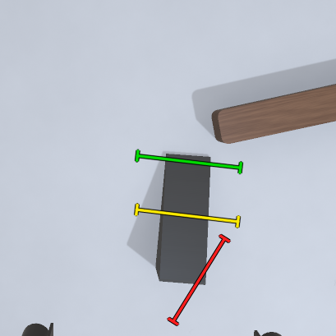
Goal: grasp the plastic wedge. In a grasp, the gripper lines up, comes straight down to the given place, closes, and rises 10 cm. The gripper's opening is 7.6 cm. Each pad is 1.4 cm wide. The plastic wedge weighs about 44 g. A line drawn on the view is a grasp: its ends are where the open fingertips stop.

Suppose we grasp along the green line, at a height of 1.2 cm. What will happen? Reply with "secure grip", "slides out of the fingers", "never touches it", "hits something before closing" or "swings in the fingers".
never touches it
